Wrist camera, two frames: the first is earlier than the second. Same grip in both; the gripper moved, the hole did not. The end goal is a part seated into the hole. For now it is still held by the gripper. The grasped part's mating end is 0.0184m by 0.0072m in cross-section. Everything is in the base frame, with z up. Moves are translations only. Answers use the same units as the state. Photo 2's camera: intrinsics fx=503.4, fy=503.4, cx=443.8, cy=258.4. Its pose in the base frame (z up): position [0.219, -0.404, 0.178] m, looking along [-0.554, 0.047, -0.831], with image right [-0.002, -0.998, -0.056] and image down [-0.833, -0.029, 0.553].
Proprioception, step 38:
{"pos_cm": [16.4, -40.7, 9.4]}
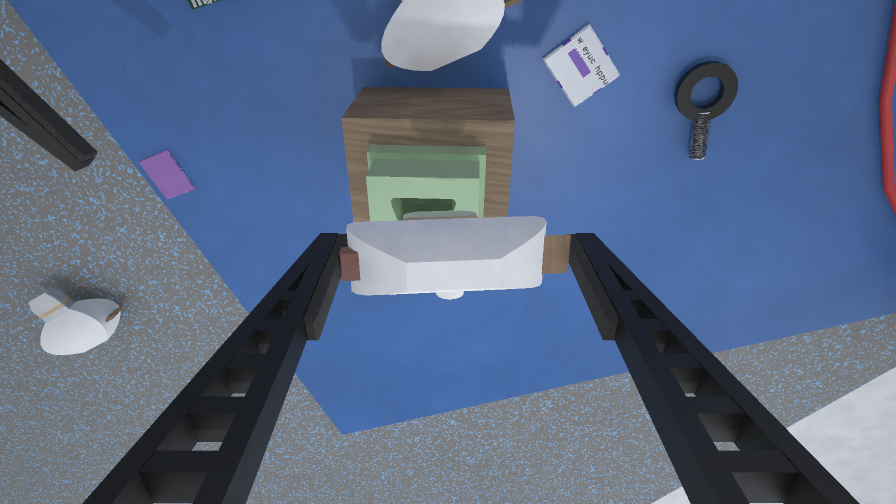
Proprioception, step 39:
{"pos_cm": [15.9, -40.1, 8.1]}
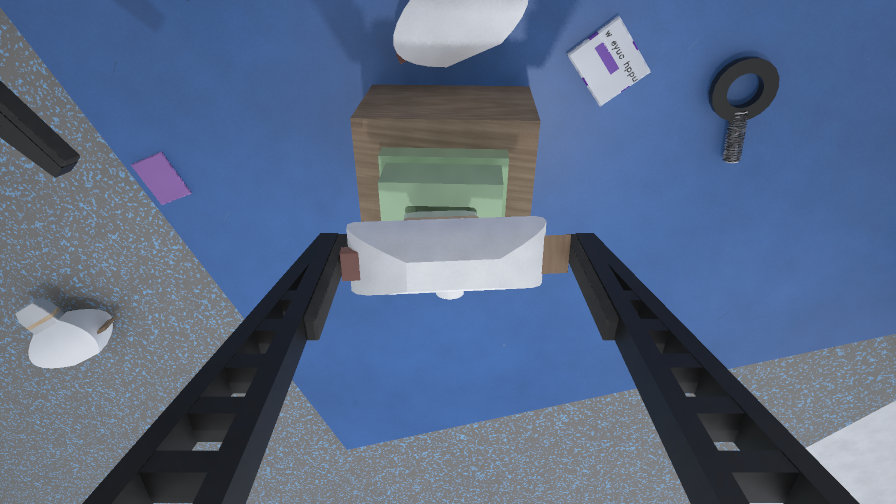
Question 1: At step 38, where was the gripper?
[16.4, -40.7, 9.4]
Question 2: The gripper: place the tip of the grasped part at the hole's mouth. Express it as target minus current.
[-0.3, 0.0, -0.6]
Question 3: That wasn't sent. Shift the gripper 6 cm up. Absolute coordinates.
[15.9, -40.1, 14.1]
